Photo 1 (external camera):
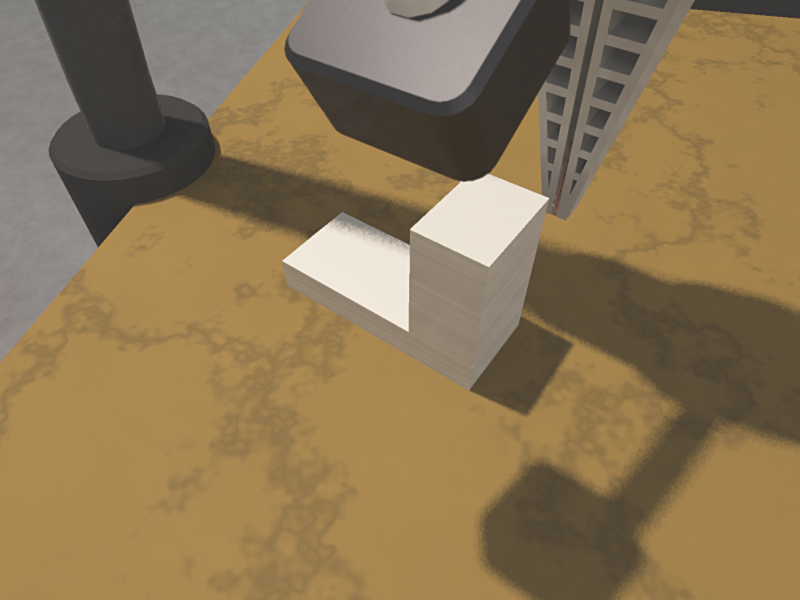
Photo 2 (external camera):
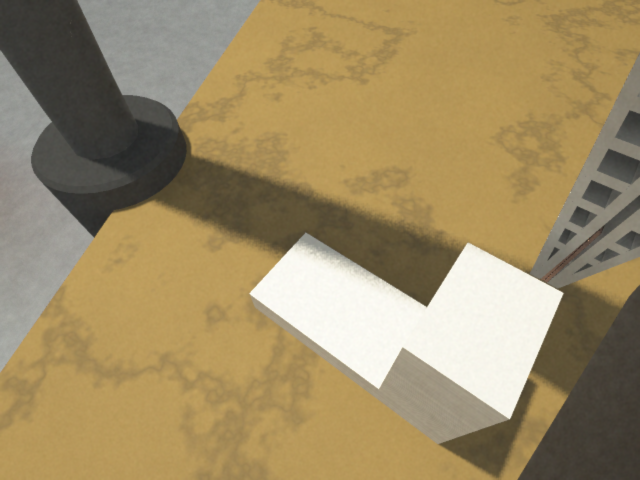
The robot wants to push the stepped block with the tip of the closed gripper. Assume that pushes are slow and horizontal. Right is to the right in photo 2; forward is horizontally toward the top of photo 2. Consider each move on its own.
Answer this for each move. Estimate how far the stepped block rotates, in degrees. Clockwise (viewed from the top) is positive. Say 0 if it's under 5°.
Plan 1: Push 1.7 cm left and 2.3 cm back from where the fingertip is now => 13
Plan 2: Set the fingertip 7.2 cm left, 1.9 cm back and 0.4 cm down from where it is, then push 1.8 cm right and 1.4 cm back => -10
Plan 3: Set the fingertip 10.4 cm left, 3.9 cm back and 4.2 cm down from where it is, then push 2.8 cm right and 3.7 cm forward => 25
